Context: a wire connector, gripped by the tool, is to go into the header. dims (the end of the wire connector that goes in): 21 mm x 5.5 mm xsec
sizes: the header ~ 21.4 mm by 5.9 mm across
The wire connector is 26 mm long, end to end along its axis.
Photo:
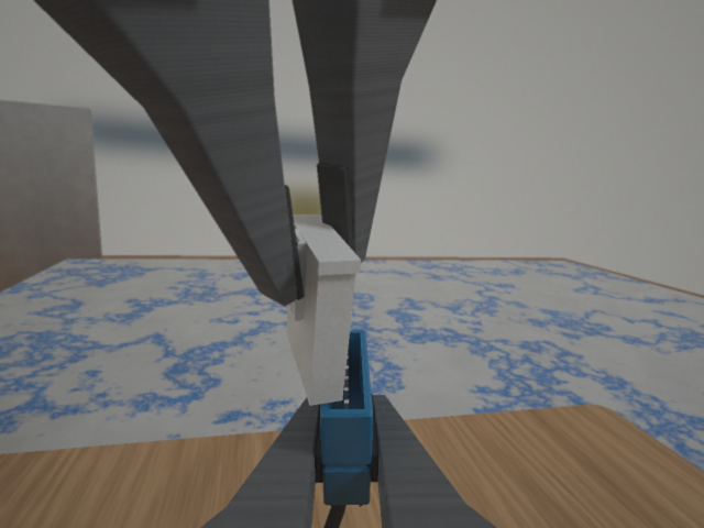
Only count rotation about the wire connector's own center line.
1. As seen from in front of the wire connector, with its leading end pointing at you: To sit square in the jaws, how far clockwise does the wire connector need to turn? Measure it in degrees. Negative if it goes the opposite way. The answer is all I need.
29
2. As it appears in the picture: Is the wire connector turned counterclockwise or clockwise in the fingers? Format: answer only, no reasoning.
clockwise
